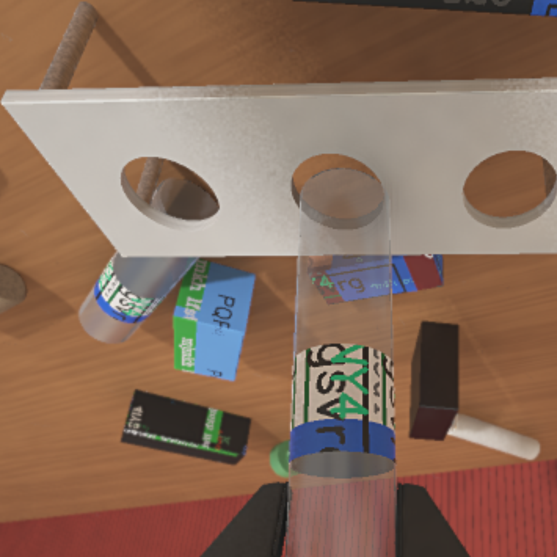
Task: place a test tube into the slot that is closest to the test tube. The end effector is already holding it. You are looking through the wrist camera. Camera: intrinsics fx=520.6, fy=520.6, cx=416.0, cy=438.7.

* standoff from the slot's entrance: 1 mm

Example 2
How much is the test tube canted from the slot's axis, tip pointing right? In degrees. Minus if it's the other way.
-4

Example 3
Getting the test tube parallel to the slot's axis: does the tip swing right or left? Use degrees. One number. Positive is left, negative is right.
-4

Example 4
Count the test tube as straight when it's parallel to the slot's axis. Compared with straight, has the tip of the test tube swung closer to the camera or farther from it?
closer

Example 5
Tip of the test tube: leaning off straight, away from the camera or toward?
Toward
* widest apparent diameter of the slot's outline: 95 px
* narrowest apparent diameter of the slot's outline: 73 px
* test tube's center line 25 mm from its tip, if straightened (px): (338, 270)
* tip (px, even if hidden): (345, 200)
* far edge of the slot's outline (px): (334, 229)
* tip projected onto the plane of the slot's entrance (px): (346, 197)
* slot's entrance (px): (338, 194)
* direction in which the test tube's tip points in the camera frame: [-0.03, -0.95, 0.30]
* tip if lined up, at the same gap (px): (337, 198)
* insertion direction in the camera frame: [0.03, -0.92, 0.39]
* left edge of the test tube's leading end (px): (304, 195)

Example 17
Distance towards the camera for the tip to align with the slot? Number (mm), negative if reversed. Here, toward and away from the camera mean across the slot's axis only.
0
